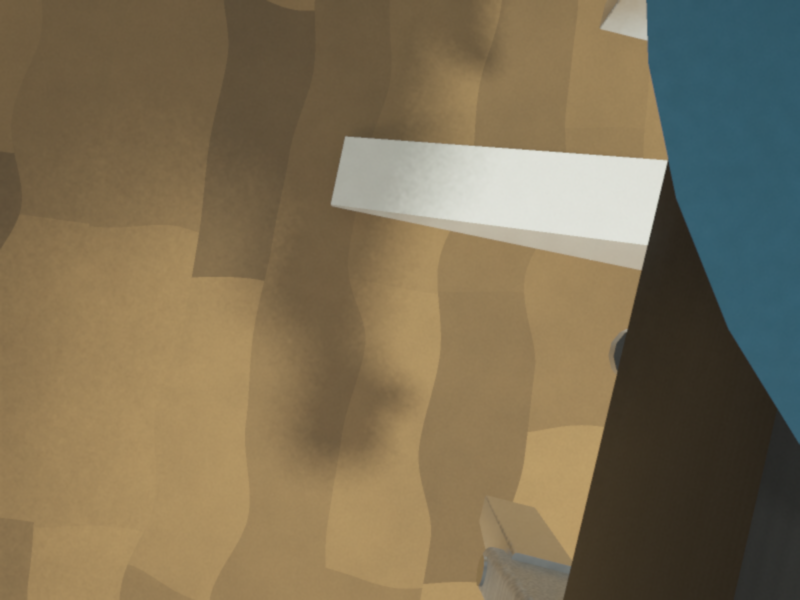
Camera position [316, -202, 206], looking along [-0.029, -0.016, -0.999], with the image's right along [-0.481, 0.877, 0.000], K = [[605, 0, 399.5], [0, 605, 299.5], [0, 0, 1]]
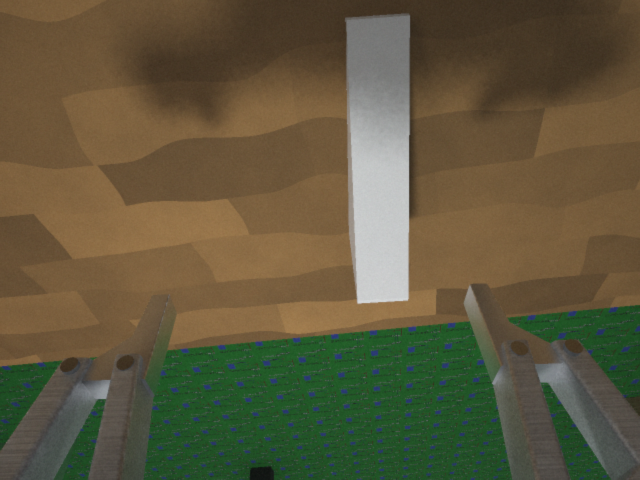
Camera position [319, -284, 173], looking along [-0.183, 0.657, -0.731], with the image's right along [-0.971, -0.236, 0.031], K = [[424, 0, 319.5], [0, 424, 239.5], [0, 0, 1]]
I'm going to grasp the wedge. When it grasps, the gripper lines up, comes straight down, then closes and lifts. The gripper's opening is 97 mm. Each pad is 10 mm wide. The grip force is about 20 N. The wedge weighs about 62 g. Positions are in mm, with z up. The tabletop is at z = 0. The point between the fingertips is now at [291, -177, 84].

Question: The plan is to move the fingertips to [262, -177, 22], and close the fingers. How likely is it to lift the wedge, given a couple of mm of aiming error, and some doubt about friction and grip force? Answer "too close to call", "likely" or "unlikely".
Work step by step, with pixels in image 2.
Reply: Open fingertips: [269, 202] and [484, 195]
Their height above the table: 22 mm
Way in: clear.
The fingers overlap it by 14 mm from their tips.
Width at the pads: 23 mm
Once gripped, the pads press on it head-on.
Weight: about 62 g
Center of mass: [376, 193], 1 mm horizontally from the middle of where it's gripped
The pads can hold that.
Answer: likely

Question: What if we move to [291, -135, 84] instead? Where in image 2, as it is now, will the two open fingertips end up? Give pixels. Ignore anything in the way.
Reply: [172, 370] and [417, 361]

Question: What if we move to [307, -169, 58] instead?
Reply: [142, 257] and [397, 248]

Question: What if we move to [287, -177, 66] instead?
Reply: [195, 266] and [462, 257]

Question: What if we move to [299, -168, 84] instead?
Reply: [147, 318] and [431, 308]
